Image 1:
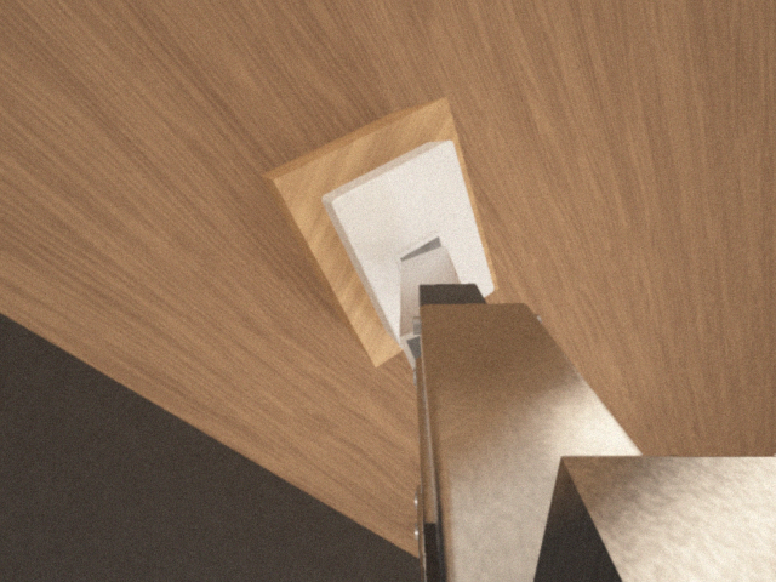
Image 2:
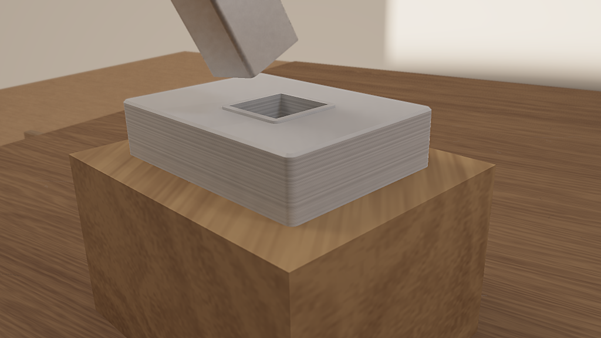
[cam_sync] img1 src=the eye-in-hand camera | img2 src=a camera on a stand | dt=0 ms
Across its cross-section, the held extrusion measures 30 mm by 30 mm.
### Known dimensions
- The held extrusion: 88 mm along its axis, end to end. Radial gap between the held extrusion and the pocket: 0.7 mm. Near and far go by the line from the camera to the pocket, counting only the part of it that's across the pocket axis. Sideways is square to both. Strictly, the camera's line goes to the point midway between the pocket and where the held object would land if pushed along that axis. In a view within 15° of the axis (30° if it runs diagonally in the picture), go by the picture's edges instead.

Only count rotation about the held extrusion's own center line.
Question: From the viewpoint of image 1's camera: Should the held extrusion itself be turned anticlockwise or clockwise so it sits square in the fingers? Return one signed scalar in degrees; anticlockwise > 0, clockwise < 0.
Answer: -21
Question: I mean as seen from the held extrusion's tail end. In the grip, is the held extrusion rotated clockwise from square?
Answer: no
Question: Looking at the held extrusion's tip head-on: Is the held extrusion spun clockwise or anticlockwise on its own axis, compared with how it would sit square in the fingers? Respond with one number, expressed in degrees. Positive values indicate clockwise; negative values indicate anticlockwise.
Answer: 21
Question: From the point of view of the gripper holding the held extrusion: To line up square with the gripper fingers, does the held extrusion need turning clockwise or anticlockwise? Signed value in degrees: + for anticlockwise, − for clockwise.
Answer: -21
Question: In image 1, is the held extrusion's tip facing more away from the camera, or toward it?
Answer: away
